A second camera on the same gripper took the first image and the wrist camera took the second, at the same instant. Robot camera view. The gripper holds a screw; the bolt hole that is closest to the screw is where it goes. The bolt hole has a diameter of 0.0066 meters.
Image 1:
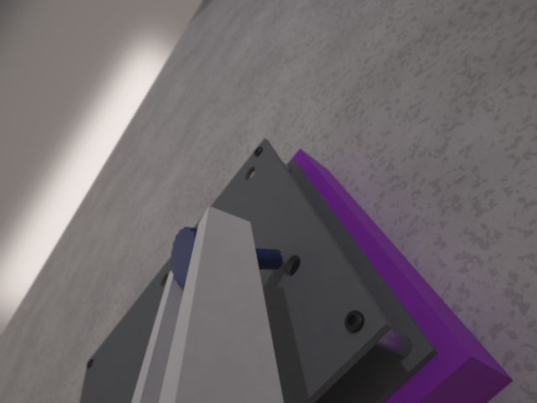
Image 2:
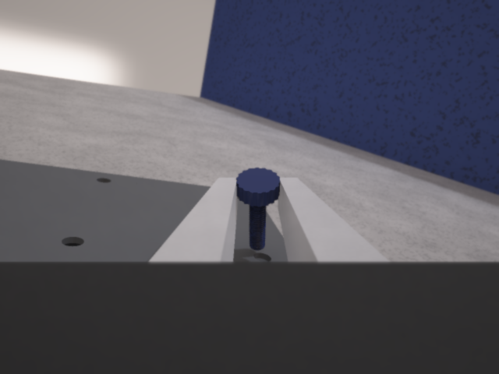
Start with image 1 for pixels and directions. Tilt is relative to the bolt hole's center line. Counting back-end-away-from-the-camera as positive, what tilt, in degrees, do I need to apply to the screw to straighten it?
10 degrees
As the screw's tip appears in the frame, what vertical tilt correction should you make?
Tip tilted down
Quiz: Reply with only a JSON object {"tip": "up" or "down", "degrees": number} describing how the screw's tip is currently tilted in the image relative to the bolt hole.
{"tip": "up", "degrees": 20}
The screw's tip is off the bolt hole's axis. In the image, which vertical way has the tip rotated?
Up
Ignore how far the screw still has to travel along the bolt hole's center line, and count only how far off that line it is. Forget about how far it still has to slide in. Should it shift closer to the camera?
Yes
